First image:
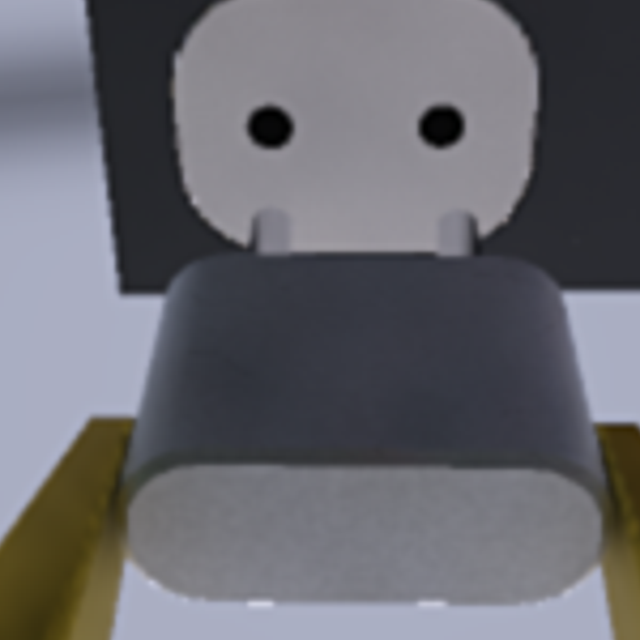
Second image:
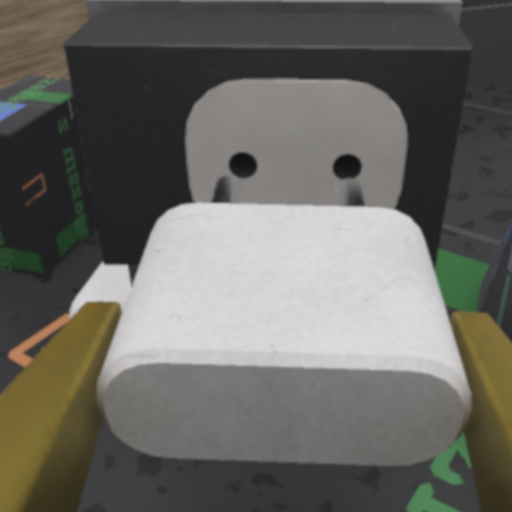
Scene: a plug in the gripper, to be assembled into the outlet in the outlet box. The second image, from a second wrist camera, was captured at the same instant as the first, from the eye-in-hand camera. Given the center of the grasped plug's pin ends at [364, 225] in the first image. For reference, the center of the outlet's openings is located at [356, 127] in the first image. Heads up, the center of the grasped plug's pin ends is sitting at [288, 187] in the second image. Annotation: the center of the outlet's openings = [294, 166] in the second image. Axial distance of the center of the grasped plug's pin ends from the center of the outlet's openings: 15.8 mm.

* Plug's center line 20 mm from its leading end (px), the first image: [364, 329]
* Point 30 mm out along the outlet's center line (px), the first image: [358, 258]
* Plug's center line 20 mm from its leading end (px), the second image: [286, 256]
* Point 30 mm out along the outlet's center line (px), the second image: [290, 257]
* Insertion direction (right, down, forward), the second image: [0.05, -0.57, 0.82]
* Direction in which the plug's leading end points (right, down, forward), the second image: [0.04, -0.56, 0.82]
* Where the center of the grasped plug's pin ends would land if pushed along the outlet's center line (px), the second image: [291, 146]
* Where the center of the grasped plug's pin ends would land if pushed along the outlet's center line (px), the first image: [362, 159]
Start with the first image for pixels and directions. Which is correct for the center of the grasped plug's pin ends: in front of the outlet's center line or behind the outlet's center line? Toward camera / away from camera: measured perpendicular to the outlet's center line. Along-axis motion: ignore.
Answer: Behind
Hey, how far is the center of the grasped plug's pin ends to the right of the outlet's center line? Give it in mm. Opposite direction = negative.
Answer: 0.6
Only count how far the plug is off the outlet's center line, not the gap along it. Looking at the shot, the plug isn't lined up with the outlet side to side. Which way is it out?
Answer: Right
